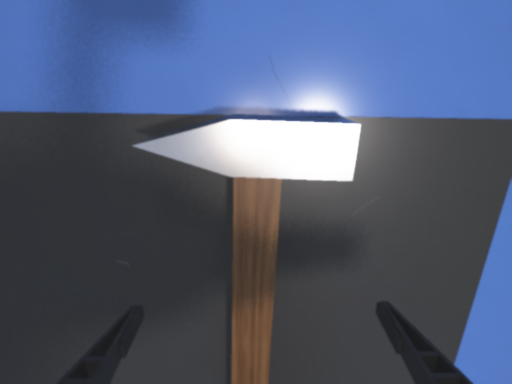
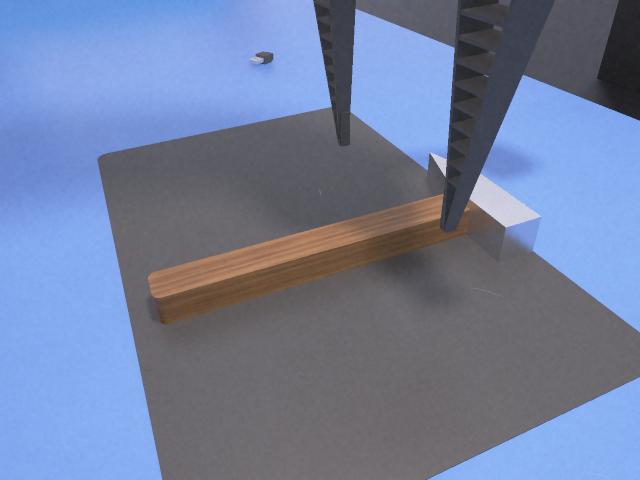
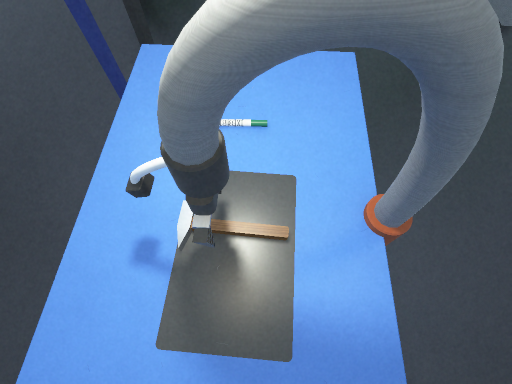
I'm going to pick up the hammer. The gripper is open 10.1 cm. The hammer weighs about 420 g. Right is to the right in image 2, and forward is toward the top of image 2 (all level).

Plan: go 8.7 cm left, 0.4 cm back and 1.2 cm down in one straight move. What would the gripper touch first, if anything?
Nothing
